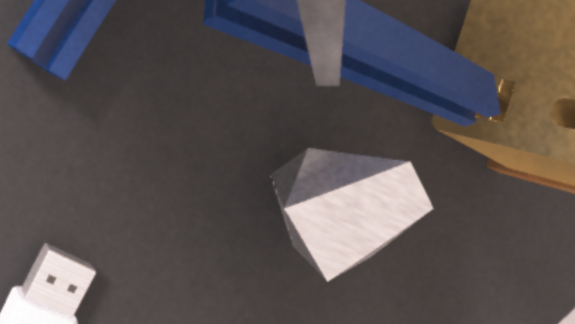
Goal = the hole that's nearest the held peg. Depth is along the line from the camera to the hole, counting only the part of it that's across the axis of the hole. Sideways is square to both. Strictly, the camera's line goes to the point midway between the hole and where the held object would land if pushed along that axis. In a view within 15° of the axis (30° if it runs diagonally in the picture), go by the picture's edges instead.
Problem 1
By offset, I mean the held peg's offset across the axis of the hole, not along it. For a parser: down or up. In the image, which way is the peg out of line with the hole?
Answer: down

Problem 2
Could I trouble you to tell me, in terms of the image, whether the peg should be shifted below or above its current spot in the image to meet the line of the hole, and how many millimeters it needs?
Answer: Above, 2.4 mm

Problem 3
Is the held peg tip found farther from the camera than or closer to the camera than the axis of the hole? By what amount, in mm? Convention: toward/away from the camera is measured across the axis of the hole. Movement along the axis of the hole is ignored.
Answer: Closer, 5.7 mm

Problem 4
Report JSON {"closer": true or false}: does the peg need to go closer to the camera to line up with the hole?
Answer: {"closer": false}

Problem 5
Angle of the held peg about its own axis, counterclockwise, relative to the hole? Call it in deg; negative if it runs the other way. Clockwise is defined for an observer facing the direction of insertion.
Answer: 28
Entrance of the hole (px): [491, 98]
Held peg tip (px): [479, 100]
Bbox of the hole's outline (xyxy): [469, 77, 514, 120]
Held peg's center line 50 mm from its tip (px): [349, 39]
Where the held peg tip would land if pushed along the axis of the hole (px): [500, 114]
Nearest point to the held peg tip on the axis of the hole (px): [470, 83]
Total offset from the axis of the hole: 6.2 mm
